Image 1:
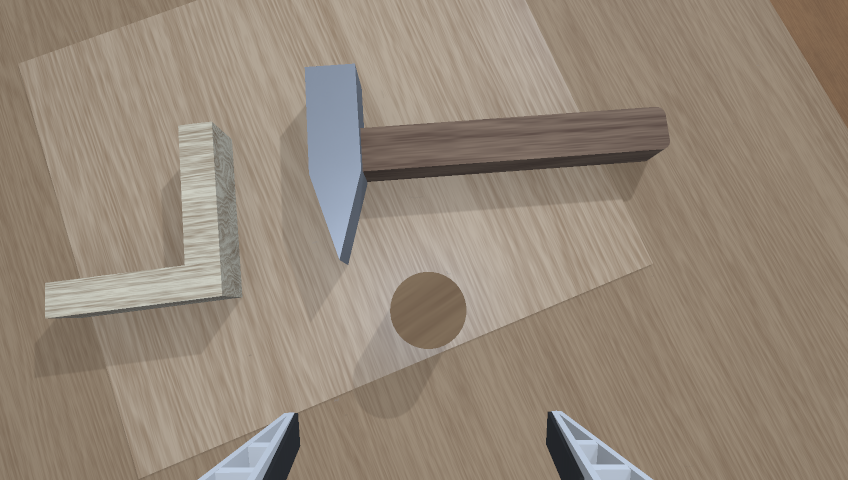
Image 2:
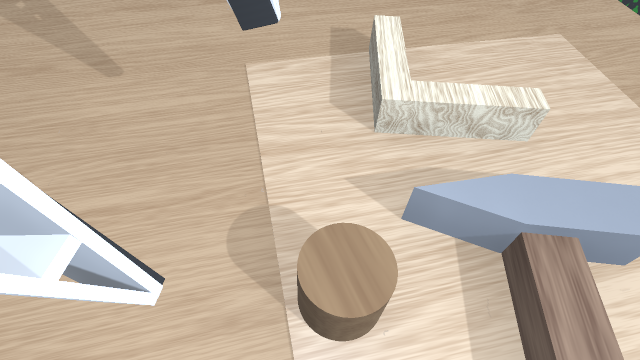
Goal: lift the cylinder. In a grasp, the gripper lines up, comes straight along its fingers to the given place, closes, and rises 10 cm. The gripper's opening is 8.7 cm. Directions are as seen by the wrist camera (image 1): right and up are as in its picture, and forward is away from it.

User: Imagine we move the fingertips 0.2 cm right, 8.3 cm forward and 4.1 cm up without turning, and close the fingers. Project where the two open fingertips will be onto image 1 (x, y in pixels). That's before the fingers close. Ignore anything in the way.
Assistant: (346, 288) and (508, 287)

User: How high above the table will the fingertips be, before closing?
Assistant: 2.4 cm

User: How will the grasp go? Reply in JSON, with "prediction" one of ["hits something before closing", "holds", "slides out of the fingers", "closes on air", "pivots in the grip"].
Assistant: {"prediction": "holds"}

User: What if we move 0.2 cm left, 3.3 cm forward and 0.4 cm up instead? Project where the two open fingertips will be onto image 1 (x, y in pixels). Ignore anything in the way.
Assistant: (315, 386) and (520, 385)

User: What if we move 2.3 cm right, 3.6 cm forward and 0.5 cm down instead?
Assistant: (375, 406) and (576, 404)

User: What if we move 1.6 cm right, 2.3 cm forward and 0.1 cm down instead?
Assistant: (355, 406) and (571, 405)

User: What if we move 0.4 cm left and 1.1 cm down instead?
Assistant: (287, 460) and (534, 458)
